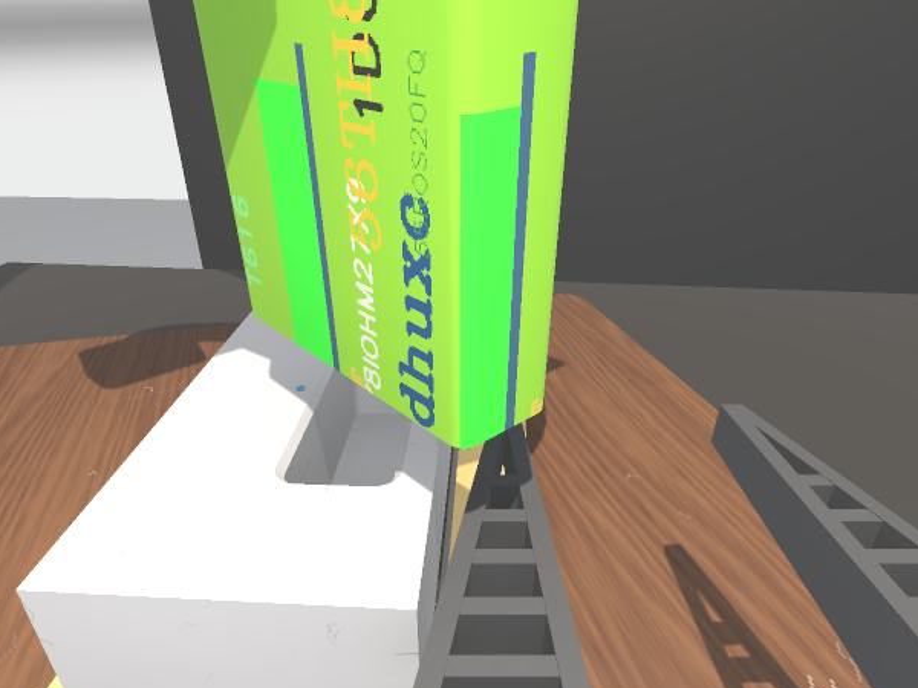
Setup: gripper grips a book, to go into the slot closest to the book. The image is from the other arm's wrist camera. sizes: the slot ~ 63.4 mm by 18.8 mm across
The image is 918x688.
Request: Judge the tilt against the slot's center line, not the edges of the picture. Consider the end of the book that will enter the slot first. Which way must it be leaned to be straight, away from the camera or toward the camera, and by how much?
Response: Toward the camera, 3°
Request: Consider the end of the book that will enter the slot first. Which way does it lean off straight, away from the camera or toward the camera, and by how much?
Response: Away from the camera, 3°
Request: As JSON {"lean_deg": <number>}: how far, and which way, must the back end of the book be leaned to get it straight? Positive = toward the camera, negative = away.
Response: {"lean_deg": -3}
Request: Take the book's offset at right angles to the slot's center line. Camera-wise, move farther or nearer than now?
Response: Farther
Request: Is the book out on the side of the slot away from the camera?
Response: No
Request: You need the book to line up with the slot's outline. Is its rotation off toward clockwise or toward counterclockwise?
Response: It's off toward counterclockwise.
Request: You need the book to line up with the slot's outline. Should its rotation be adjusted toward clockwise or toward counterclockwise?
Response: It should be adjusted toward clockwise.
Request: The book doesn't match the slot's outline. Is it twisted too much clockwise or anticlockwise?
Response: anticlockwise
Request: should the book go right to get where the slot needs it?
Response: no
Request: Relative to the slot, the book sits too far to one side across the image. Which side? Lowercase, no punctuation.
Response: right
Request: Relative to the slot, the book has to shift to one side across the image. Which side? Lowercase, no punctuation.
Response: left
